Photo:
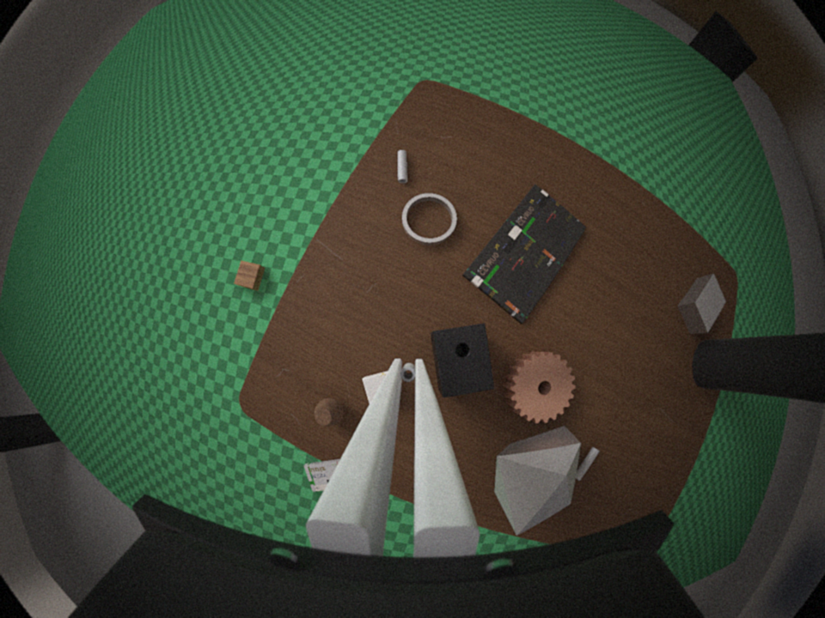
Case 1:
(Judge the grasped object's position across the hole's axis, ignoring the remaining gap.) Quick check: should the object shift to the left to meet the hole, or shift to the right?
It should shift to the right.
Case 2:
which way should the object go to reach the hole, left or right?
right
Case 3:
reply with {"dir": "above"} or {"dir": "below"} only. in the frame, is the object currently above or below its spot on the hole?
{"dir": "below"}
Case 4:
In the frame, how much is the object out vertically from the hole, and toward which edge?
11 mm, toward the bottom edge
